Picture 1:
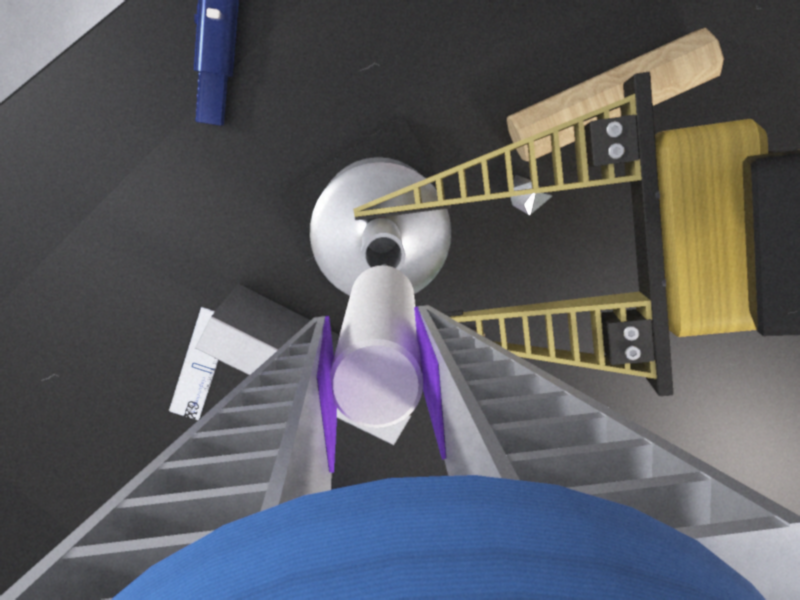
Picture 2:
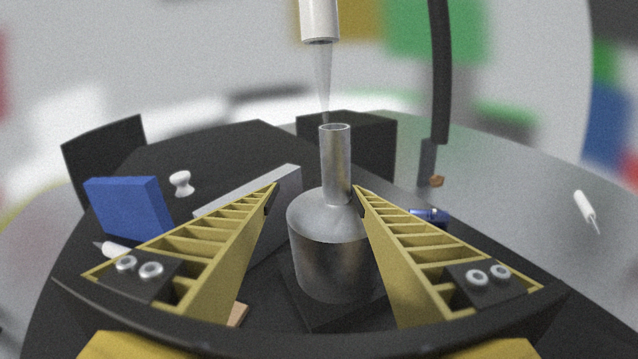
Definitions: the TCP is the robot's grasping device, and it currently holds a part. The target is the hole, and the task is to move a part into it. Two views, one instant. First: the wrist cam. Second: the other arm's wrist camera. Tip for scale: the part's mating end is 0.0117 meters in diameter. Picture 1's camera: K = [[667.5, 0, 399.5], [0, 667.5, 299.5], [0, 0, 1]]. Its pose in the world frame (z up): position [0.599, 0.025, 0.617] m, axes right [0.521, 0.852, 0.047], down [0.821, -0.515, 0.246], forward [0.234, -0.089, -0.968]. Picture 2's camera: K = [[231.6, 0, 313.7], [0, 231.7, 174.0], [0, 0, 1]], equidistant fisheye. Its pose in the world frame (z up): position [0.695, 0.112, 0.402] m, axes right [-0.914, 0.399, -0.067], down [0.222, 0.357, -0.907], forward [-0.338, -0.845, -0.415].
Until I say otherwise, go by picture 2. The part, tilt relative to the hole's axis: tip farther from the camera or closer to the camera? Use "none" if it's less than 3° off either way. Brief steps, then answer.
If it were straight, the part would be seen about 78° from end-on
It's seen about 80° from end-on
Its rear end leans 80 - 78 = 2° farther from the camera, so its tip points closer to the camera
So: none
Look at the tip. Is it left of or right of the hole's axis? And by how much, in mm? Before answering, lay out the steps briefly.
Tip at [325, 123], hole at [334, 126]
Gap along the axis ≈ 2.0 mm
Pushed straight in, it lands at [326, 126]
Its miss has a component of 8.2 px left
Scale that way ≈ 1.92 px/mm
Offset = 8.2 / 1.92 = 4.3 mm
So: 4.3 mm left
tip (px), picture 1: [384, 267]
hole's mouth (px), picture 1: [383, 255]
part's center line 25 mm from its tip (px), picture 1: [383, 282]
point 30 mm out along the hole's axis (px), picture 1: [385, 271]
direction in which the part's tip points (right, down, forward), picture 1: [-0.01, -0.25, 0.97]
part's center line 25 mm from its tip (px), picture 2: [323, 75]
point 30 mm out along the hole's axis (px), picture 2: [331, 68]
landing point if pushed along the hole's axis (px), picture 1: [384, 266]
